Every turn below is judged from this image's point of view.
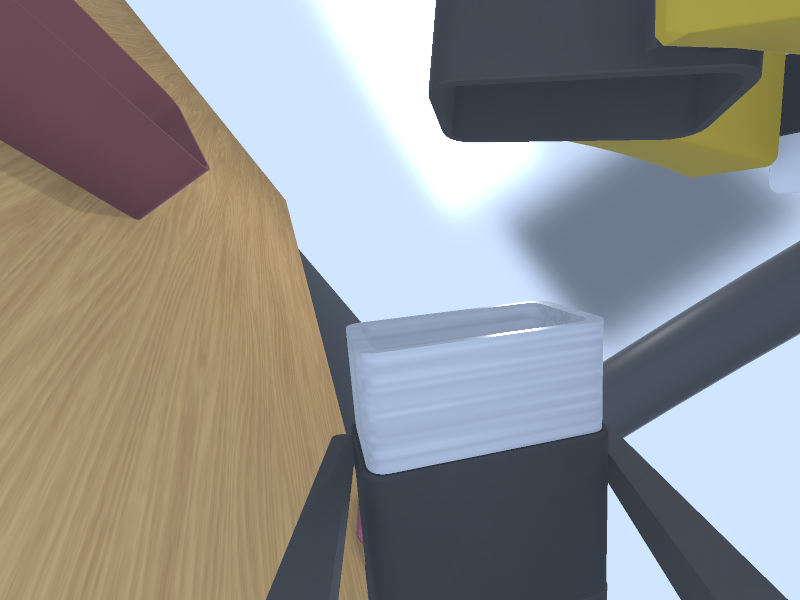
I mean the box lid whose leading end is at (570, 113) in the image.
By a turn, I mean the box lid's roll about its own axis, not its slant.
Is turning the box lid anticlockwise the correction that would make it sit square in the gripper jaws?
No
